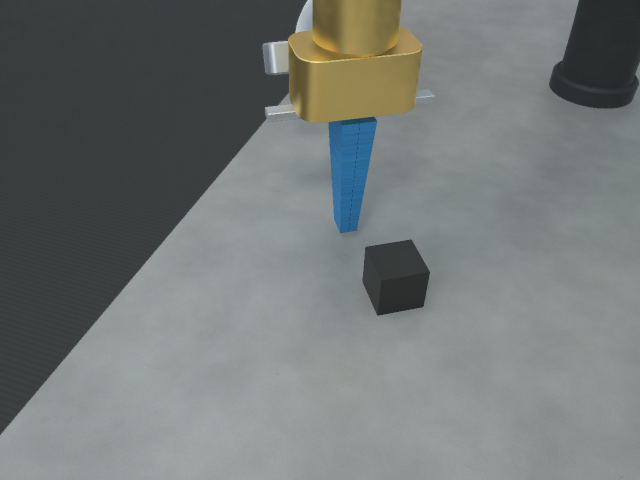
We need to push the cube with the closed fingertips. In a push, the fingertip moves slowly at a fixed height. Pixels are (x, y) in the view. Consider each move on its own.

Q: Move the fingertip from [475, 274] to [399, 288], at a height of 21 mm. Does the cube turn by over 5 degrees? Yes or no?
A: Yes

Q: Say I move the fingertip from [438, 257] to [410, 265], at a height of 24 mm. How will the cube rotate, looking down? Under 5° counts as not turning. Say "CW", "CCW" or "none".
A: none

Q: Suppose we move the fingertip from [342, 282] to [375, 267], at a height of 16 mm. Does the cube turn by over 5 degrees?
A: Yes

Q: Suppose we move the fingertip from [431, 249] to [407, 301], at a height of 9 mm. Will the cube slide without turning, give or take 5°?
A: No
